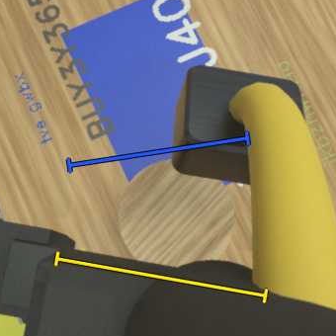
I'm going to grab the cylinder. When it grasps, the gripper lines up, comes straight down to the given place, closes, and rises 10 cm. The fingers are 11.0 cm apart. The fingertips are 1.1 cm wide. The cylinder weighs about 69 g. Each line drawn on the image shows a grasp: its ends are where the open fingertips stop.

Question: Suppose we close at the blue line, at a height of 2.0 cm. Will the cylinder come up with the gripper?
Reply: No.
